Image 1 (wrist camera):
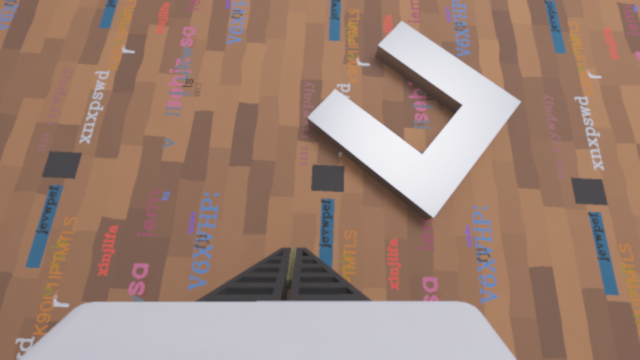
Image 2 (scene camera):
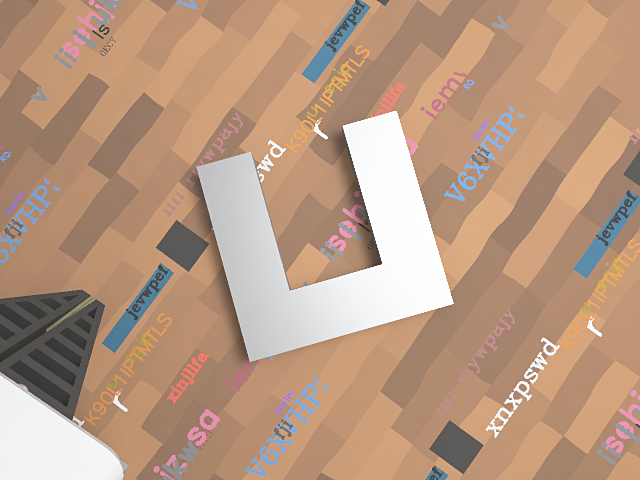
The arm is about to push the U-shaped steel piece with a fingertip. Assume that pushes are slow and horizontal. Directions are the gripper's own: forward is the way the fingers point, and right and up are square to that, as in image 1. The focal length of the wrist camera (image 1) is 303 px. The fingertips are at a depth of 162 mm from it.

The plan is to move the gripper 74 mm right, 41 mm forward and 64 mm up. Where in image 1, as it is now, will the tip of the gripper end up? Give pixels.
[417, 124]

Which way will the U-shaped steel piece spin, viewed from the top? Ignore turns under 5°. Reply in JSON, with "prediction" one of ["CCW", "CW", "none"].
{"prediction": "none"}
